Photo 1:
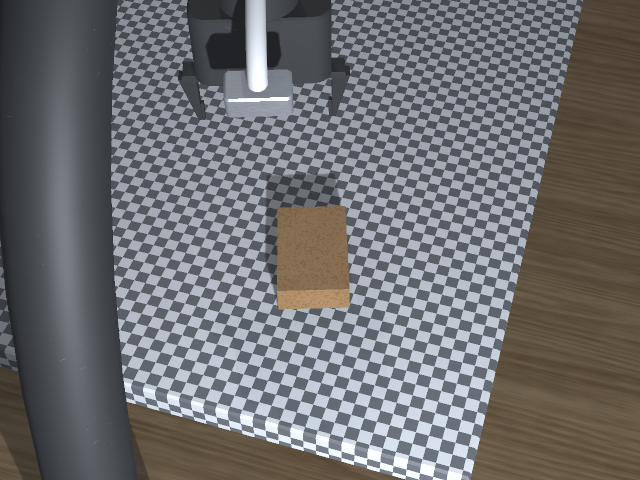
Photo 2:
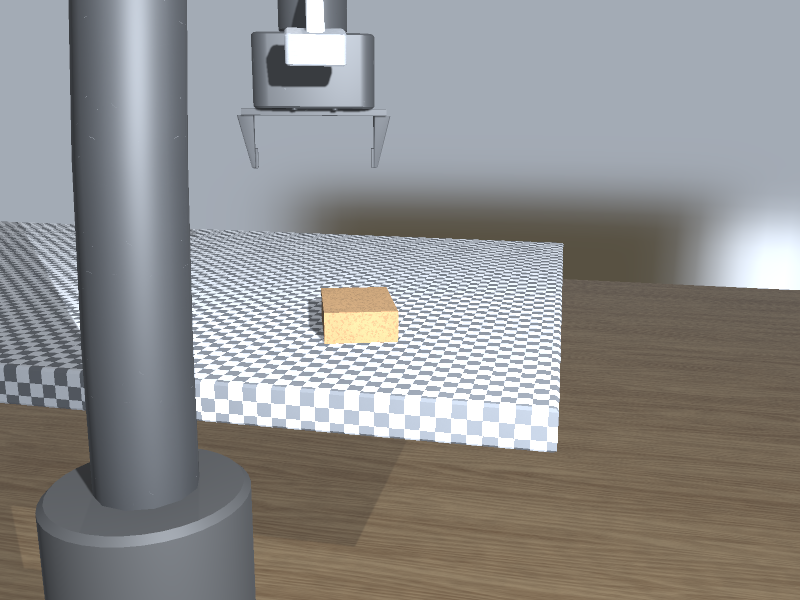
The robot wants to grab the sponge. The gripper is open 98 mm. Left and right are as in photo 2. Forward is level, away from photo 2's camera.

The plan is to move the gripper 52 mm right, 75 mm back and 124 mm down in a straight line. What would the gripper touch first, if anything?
Nothing
